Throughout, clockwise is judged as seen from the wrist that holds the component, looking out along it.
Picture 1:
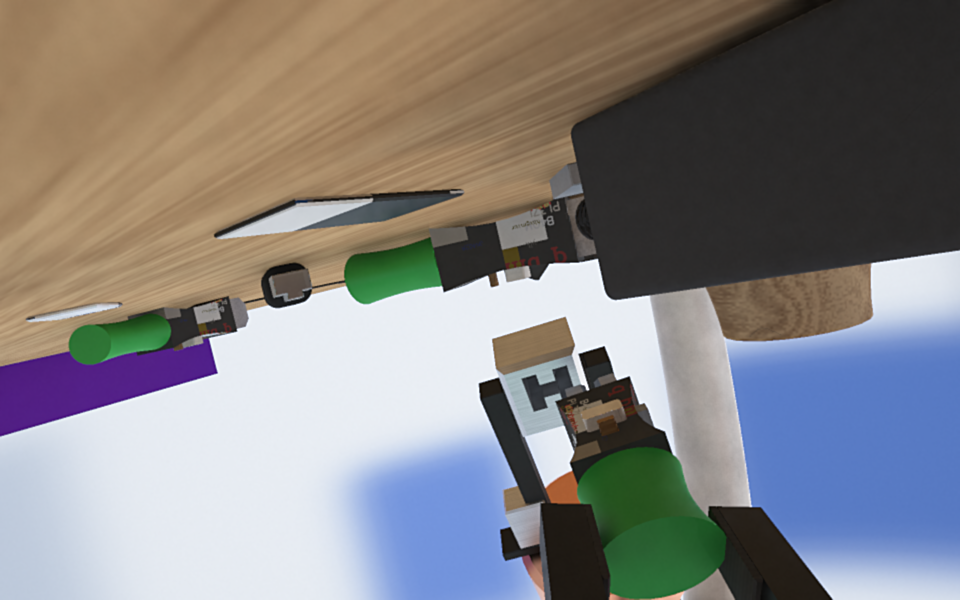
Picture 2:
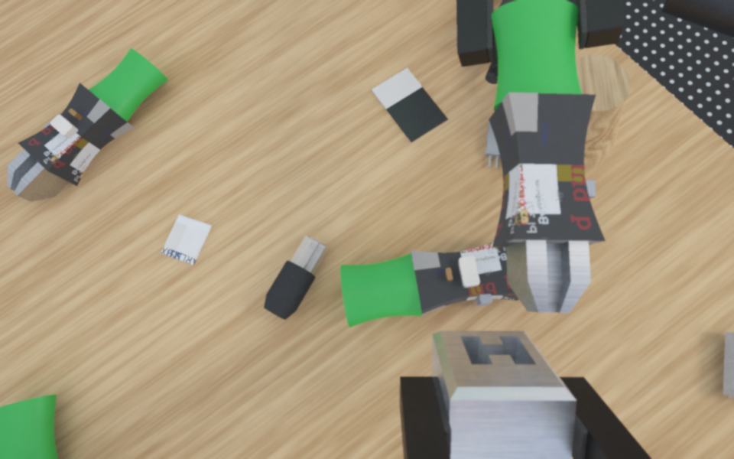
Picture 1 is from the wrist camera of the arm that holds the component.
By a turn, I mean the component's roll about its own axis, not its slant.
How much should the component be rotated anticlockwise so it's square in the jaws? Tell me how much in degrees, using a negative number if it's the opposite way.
-21
